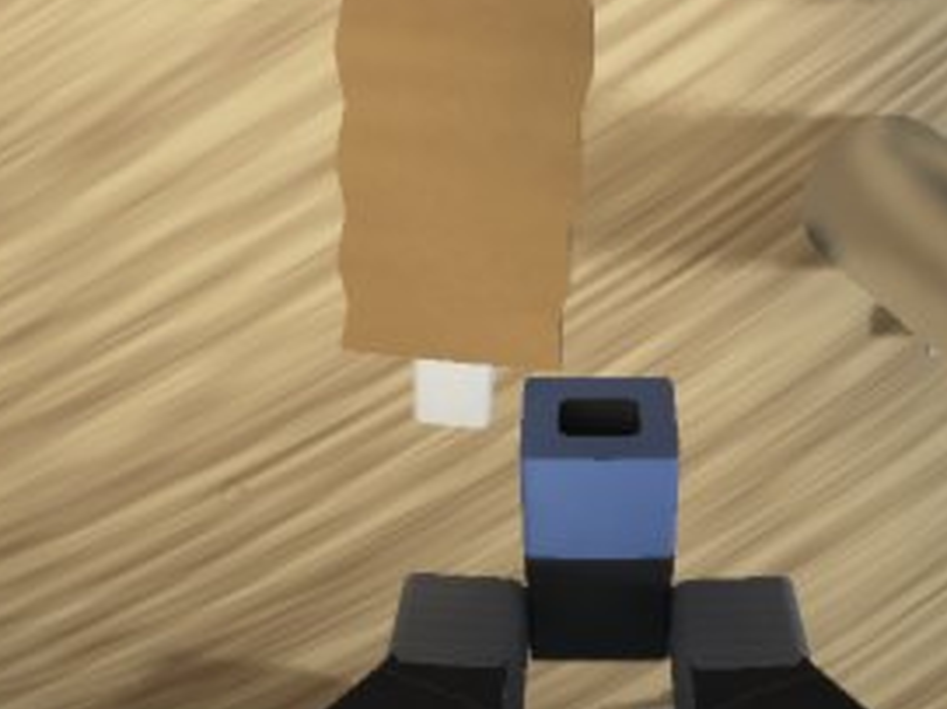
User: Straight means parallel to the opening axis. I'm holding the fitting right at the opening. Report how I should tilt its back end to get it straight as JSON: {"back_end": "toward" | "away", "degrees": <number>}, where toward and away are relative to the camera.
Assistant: {"back_end": "away", "degrees": 7}
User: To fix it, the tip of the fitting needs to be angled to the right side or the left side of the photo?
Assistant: It needs to be angled to the right side.
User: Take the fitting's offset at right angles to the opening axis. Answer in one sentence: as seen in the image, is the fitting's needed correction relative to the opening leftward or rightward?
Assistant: Its needed correction is rightward.
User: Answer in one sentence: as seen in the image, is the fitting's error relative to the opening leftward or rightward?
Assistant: Its error is leftward.
